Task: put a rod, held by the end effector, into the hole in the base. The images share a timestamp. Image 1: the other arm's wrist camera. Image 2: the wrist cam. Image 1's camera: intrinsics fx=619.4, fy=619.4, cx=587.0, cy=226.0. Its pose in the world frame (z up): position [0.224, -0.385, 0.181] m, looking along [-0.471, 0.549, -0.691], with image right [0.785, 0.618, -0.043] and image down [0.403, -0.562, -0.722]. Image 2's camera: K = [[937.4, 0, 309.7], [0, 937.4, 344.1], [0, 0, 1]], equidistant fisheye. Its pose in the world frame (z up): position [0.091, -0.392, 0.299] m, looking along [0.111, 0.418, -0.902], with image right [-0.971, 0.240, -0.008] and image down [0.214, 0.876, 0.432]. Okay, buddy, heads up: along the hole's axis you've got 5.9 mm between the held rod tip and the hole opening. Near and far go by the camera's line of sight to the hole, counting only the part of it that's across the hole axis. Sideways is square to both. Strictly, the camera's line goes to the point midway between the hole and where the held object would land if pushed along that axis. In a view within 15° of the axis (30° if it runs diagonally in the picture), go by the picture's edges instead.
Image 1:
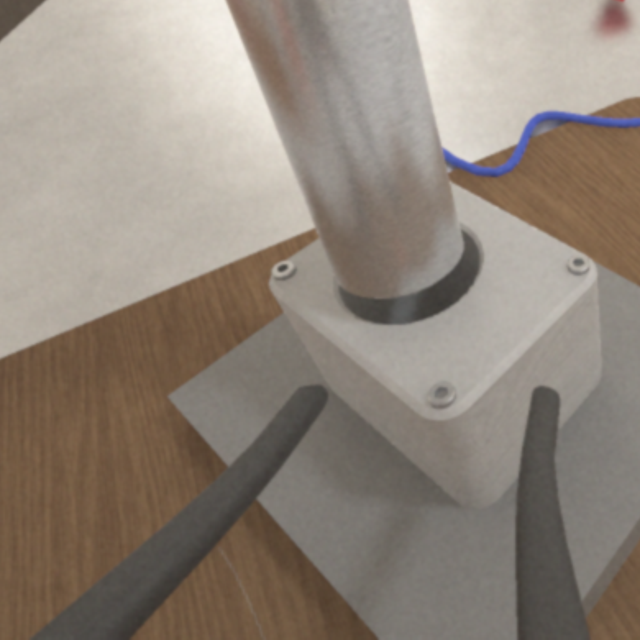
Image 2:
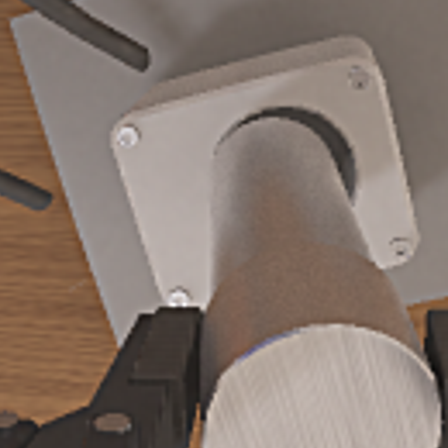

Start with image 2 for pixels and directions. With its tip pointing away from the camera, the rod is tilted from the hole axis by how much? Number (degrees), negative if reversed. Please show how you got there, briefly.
If it were straight, the rod would be seen about 16° from end-on
It's seen about 19° from end-on
Its tail end leans 19 - 16 = 3° away from the camera, so its tip points towards the camera
Answer: -3
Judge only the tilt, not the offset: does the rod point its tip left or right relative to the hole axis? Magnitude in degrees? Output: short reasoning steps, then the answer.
Tip at [271, 176]
50 mm back along its center line: [288, 256]
If it were straight, that would be at [260, 241]
The difference has a component of 29.6 px right
At about 4.93 px/mm, that's 29.6 / 4.93 = 6.0 mm
Its tail end leans asin(6.0 / 50) = 7° that way, so its tip points left
Answer: left, 7°
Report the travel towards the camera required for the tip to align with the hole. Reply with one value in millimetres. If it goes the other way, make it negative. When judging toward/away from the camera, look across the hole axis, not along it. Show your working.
Image 2: tip at [271, 176], hole at [285, 177]
Image 1: tip at [401, 260], hole at [409, 265]
Let g be the gap along the axis, d the offset away from image 2's camera, and s the offset to the right in image 2
s ≈ -3.4 mm
In image 2 it looks 0.0 mm out along the axis: 0.27 g + 0.96 d + 0.03 s = 0.0
In image 1 it looks 1.8 mm out along the axis: 0.72 g + 0.05 d + 0.69 s = 1.8
Solving: g = 5.9 mm, d = -1.5 mm
Answer: -1.5
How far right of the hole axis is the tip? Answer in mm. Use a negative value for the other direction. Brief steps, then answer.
Tip at [271, 176], hole at [285, 177]
Gap along the axis ≈ 5.9 mm
Pushed straight in, it lands at [272, 169]
Its miss has a component of 13.3 px left
Scale that way ≈ 3.87 px/mm
Offset = 13.3 / 3.87 = 3.4 mm
Answer: -3.4
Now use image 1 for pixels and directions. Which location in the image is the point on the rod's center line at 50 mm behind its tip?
[343, 70]
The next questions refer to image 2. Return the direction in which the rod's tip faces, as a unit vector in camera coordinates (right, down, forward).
[-0.10, -0.49, 0.87]
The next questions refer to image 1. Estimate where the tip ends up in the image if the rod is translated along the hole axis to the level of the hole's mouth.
[407, 276]
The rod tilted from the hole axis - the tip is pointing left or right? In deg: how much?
left, 2°
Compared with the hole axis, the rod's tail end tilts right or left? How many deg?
right, 2°
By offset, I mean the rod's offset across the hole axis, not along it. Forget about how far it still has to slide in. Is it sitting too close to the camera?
Yes
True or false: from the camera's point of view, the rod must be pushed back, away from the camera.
True
